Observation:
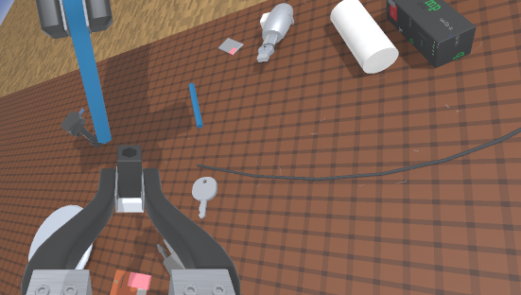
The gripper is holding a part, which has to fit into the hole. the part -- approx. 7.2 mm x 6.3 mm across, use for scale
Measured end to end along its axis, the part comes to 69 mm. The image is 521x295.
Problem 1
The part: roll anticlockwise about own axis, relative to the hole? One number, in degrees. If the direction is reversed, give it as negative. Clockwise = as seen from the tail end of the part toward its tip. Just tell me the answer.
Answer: 7
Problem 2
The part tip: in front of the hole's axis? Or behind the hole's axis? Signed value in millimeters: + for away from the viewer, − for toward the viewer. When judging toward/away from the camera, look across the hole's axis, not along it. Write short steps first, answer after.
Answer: Tip at (104, 139), hole at (129, 152)
Gap along the axis ≈ 4.0 mm
Pushed straight in, it lands at (105, 146)
Its miss has a component of 7.2 px away from the viewer
Scale that way ≈ 1.34 px/mm
Offset = 7.2 / 1.34 = 5.4 mm
Answer: 5.4
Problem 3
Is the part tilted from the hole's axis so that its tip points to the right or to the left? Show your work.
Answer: Tip at (104, 139)
50 mm back along its center line: (78, 23)
If it were straight, that would be at (95, 20)
The difference has a component of 17.8 px to the left
At about 2.92 px/mm, that's 17.8 / 2.92 = 6.1 mm
Its tail end leans asin(6.1 / 50) = 7° that way, so its tip points to the right
Answer: right
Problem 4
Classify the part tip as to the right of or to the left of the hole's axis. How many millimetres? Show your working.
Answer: Tip at (104, 139), hole at (129, 152)
Gap along the axis ≈ 4.0 mm
Pushed straight in, it lands at (105, 146)
Its miss has a component of 24.0 px to the left
Scale that way ≈ 2.18 px/mm
Offset = 24.0 / 2.18 = 11.0 mm
Answer: left, 11.0 mm
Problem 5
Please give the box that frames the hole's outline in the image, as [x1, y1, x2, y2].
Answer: [122, 147, 136, 157]
